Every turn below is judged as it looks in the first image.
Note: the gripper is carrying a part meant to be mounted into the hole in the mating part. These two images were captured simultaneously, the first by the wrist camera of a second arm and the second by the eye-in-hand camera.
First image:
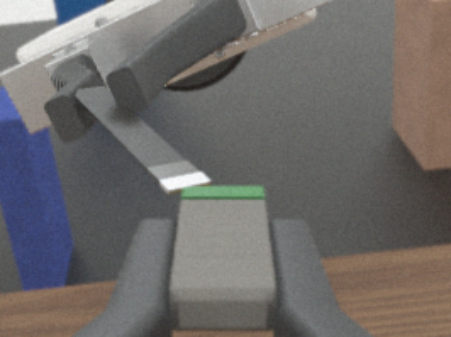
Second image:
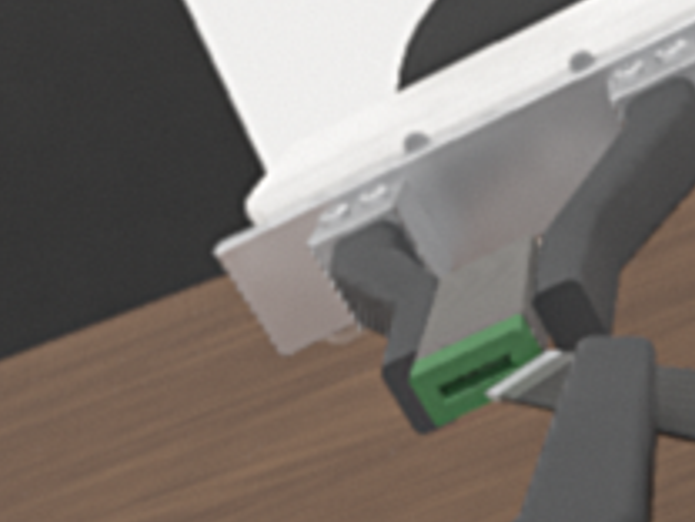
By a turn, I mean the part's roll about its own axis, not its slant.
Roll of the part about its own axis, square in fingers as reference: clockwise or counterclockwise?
clockwise
